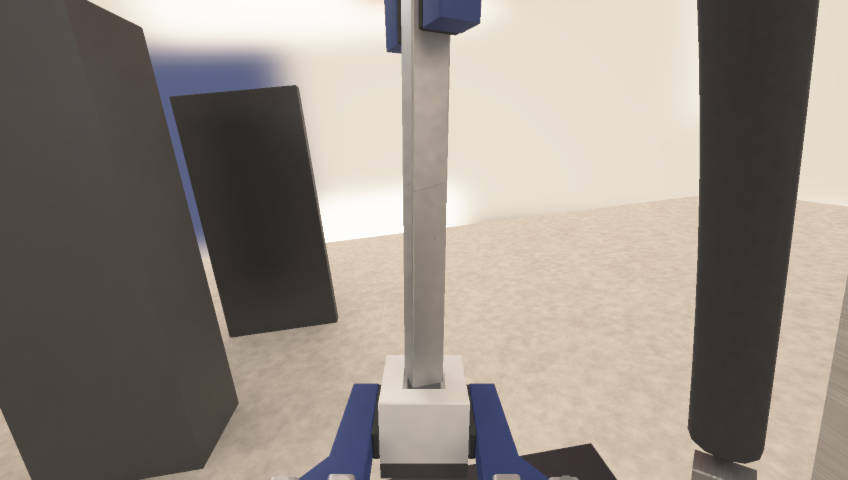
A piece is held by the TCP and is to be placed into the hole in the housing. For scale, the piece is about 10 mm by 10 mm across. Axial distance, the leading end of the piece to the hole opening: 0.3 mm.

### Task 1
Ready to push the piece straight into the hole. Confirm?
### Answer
No. Twist the piece 18 degrees clockwise, as seen from its rear end. Then guide it straight in.
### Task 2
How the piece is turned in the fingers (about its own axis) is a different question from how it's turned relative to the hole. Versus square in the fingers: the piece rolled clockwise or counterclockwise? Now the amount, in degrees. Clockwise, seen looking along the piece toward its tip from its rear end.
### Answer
Clockwise, 7 degrees
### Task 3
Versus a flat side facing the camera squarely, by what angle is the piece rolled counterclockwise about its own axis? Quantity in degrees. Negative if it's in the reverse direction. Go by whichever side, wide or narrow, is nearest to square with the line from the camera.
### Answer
18
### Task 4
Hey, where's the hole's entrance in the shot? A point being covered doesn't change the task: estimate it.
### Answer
(424, 376)
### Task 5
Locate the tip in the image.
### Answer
(423, 375)
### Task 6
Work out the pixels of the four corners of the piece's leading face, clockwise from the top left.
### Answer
(404, 369), (432, 363), (443, 381), (412, 388)
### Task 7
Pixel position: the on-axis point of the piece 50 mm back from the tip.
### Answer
(424, 223)
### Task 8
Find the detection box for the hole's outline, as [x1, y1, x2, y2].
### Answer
[406, 366, 441, 386]
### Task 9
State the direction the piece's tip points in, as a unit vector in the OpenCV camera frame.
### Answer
[-0.01, 0.96, 0.28]
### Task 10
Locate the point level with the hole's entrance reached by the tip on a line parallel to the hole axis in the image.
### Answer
(423, 376)
